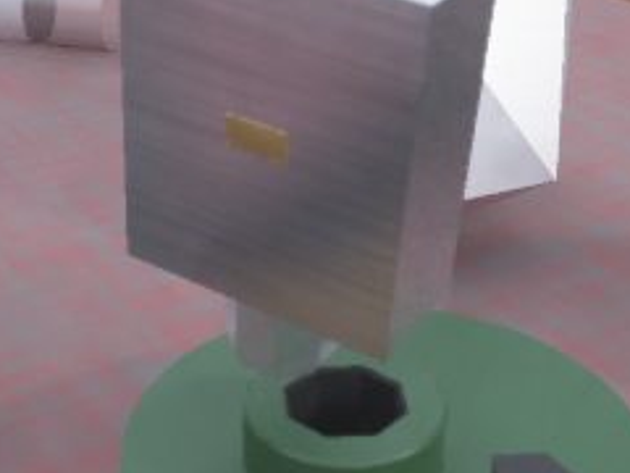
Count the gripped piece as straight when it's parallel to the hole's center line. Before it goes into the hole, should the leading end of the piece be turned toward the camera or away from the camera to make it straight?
toward
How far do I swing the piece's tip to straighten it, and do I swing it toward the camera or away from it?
6°, toward the camera
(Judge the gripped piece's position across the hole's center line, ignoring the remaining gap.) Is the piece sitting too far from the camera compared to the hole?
Yes
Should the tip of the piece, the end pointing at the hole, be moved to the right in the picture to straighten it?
Yes
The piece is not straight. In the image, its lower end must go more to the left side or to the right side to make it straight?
right
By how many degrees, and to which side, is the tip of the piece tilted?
3° to the left
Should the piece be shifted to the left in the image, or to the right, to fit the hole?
It should be shifted to the right.
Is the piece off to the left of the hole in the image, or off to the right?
It's off to the left.
